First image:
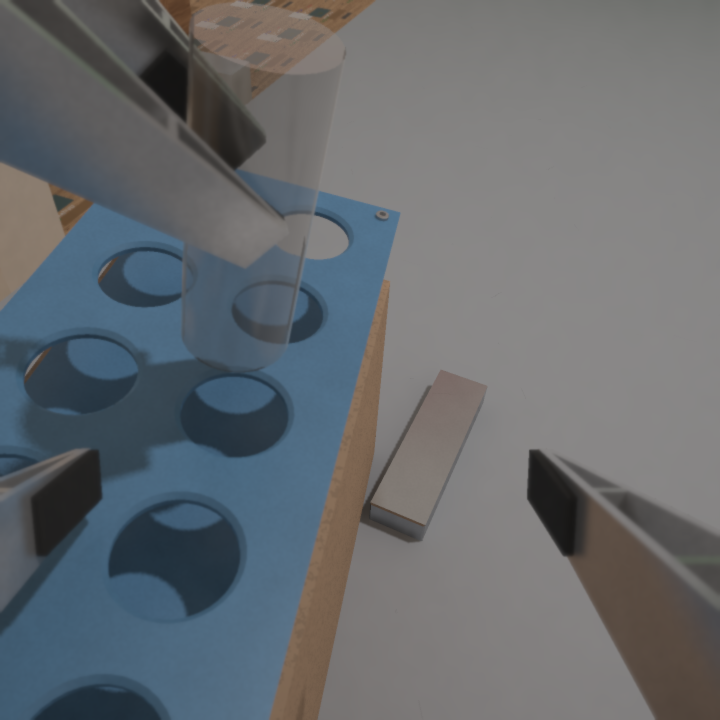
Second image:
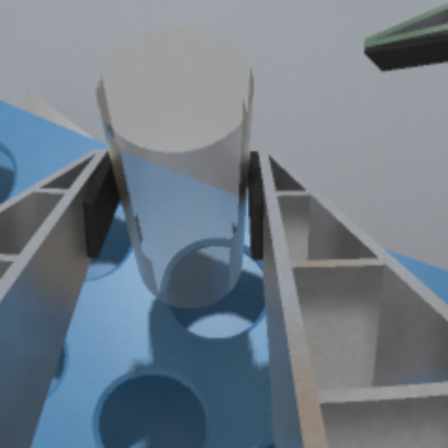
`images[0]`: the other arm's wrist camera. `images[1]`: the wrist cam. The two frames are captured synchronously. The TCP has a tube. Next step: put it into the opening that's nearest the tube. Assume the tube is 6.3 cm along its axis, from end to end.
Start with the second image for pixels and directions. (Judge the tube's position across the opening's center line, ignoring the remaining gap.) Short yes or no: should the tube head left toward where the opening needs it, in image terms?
No
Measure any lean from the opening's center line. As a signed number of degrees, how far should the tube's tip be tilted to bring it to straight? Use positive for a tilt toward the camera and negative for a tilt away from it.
-1.7°
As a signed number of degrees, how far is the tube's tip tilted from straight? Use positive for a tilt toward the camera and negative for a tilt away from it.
+1.7°
